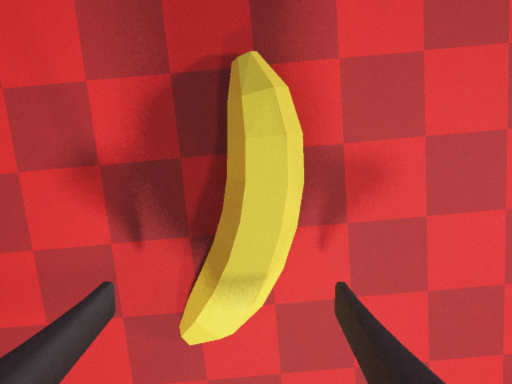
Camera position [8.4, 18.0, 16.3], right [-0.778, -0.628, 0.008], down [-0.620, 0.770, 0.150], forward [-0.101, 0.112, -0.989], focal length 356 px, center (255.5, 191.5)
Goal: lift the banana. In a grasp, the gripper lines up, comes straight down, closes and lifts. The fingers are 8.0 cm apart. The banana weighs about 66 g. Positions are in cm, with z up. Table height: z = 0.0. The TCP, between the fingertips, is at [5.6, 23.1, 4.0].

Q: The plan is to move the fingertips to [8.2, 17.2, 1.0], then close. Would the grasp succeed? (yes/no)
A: yes

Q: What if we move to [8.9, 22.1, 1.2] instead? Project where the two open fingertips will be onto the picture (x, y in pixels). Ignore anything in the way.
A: [90, 205] and [277, 205]

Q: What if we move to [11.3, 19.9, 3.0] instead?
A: [49, 127] and [268, 128]

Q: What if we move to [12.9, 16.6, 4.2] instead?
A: [43, 9] and [295, 11]

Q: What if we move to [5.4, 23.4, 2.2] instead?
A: [131, 284] and [323, 284]

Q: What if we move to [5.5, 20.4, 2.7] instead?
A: [169, 232] and [372, 232]

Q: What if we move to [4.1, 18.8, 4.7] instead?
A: [217, 235] and [455, 235]
